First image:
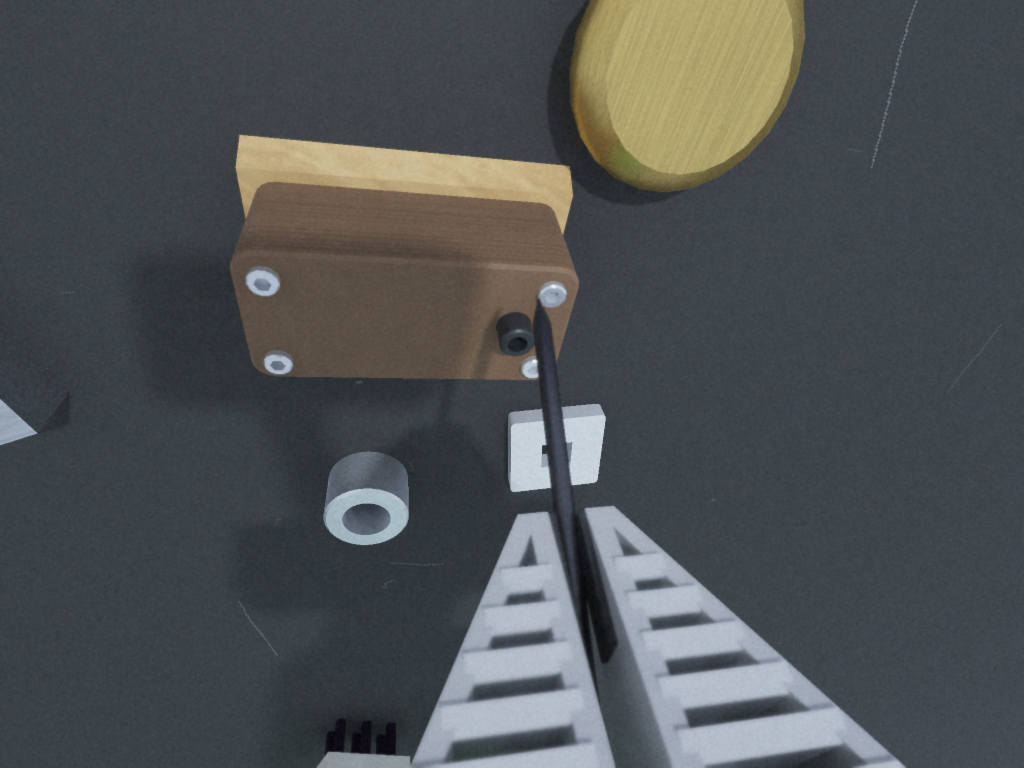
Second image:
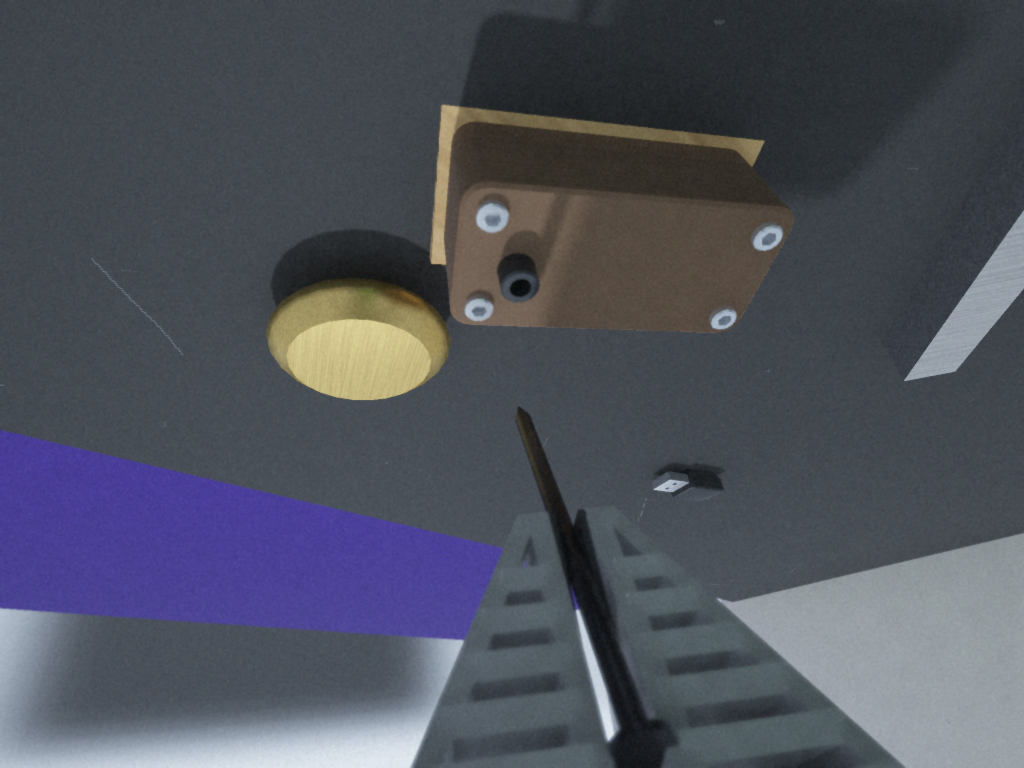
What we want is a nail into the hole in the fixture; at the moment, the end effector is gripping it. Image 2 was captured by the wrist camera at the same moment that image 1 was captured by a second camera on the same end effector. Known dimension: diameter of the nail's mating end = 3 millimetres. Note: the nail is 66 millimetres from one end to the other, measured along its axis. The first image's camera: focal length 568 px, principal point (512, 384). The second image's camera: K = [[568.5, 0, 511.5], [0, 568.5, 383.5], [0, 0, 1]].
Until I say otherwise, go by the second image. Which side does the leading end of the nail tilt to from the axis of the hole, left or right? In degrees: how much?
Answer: 5° left
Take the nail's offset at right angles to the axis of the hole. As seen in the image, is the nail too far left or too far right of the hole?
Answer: Too far left
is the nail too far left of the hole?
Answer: yes
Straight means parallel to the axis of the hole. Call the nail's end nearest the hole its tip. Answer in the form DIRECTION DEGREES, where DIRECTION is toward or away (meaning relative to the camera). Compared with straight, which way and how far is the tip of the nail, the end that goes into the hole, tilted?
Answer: away 20
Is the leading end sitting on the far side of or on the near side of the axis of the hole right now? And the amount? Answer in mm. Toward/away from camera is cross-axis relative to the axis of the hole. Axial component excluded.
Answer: 19 mm to the far side
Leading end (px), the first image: (538, 299)
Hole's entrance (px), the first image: (517, 344)
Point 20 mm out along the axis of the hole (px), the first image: (533, 422)
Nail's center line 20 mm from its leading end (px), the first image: (553, 417)
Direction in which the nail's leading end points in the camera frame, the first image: [-0.09, -0.92, 0.39]
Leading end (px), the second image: (518, 407)
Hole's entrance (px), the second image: (520, 288)
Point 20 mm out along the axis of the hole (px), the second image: (538, 366)
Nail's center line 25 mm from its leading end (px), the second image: (546, 484)
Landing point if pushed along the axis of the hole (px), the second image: (511, 366)
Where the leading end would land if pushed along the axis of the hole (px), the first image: (528, 259)
